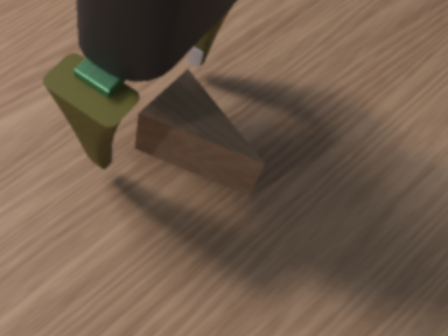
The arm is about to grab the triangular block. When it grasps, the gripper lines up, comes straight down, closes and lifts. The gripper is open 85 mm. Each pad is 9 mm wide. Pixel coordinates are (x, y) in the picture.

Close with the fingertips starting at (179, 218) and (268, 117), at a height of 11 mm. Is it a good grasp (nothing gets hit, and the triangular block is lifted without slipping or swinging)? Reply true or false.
true
